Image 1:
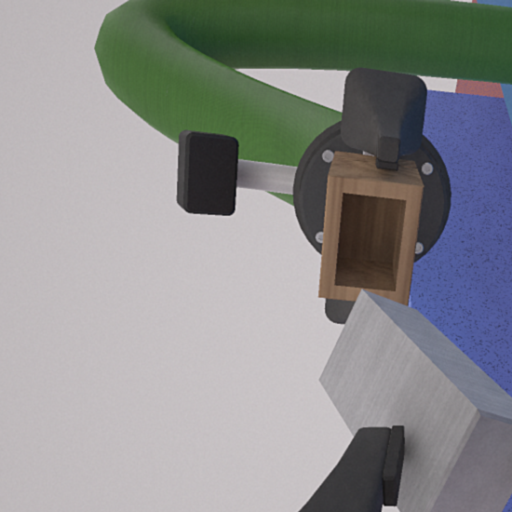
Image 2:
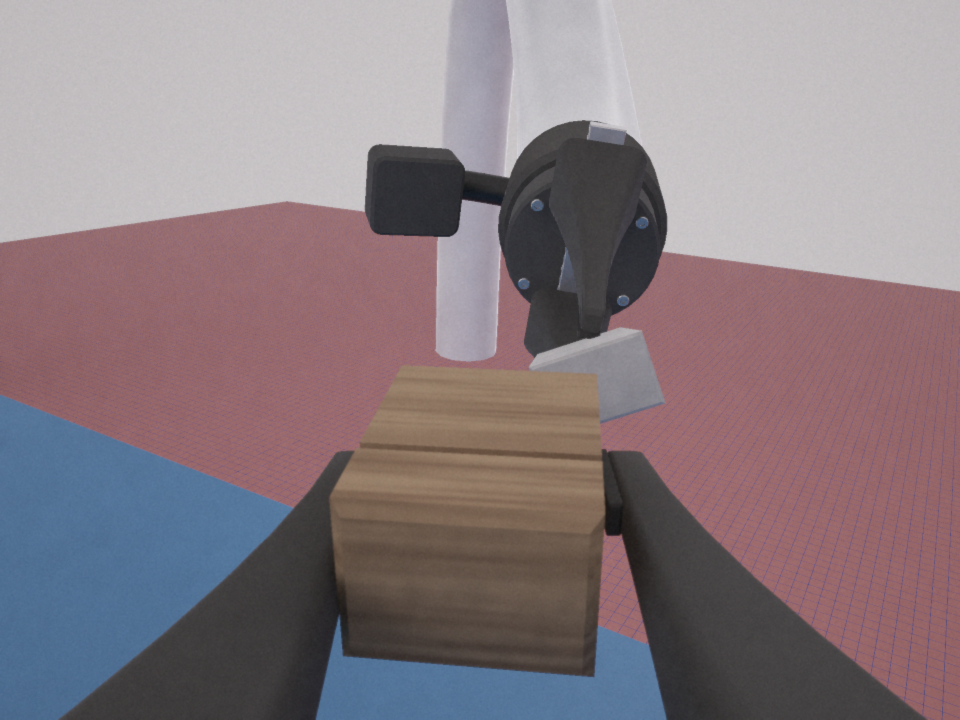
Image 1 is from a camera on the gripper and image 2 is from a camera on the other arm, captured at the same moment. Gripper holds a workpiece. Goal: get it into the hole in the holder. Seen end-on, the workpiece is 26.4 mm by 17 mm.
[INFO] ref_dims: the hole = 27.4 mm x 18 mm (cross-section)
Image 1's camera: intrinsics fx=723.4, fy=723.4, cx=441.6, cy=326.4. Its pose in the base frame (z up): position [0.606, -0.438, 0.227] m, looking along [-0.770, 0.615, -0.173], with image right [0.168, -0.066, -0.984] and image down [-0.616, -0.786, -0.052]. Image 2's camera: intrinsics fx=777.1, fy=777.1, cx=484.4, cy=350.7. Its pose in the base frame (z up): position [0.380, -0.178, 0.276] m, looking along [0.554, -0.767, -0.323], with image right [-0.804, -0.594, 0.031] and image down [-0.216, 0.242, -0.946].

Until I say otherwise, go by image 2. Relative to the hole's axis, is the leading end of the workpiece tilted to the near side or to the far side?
Near side

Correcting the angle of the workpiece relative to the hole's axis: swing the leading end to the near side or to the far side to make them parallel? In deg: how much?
19° to the far side

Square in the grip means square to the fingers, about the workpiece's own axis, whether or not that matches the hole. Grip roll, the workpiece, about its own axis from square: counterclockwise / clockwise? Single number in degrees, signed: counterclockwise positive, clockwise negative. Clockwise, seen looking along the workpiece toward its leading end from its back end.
-30

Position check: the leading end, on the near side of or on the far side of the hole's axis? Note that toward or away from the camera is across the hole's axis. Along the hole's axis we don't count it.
Far side

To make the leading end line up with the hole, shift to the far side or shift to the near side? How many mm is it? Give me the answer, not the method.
1 mm to the near side

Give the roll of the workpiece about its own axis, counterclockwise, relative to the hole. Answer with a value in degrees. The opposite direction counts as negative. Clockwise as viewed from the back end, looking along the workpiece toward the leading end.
-20
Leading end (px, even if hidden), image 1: (367, 343)
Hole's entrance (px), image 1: (369, 243)
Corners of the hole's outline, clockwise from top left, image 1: (342, 192), (406, 200), (395, 291), (334, 285)
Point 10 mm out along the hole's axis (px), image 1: (369, 253)
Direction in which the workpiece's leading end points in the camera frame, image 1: [-0.41, -0.37, 0.83]
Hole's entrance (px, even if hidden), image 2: (498, 433)
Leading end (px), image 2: (596, 385)
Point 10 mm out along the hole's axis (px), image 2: (502, 410)
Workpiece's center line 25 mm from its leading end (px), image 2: (592, 377)
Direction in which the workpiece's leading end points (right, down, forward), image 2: [-0.10, 0.04, -0.99]
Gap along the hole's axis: 28 mm
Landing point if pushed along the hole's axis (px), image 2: (599, 444)
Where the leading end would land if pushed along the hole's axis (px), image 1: (367, 307)
